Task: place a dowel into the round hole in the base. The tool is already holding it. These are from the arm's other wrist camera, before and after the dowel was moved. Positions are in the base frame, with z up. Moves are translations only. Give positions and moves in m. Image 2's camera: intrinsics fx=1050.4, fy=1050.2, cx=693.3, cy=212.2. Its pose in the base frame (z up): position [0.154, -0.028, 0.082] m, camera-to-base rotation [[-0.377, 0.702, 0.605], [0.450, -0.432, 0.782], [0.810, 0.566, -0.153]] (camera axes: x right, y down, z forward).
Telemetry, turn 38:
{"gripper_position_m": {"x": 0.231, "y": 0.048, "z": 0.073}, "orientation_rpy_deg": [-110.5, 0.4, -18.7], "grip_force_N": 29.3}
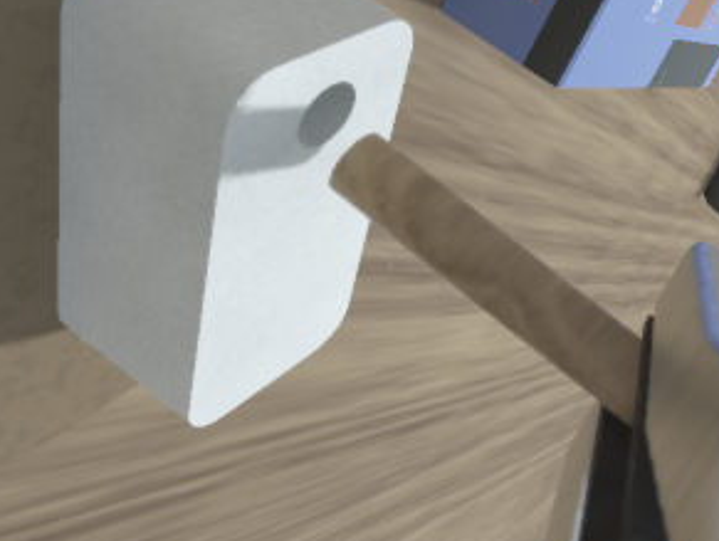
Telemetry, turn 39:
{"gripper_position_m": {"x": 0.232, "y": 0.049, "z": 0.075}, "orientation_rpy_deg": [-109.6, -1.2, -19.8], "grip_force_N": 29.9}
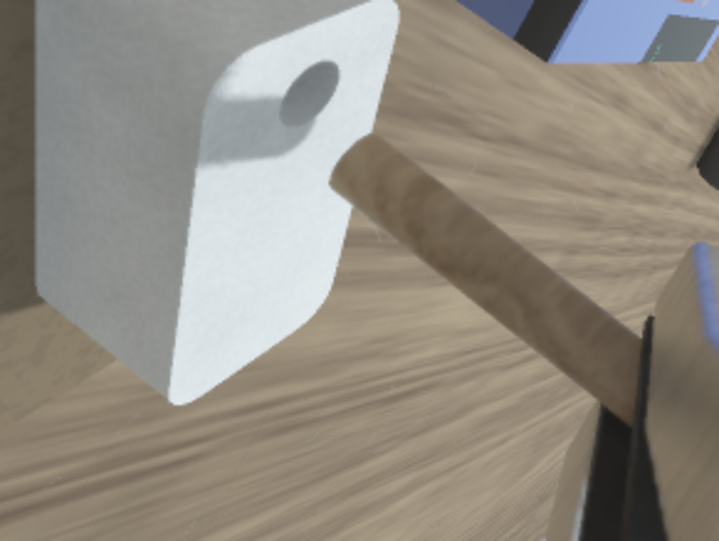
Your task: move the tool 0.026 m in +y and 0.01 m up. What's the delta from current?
{"x": 0.000, "y": 0.026, "z": 0.010}

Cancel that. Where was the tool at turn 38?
{"x": 0.231, "y": 0.048, "z": 0.073}
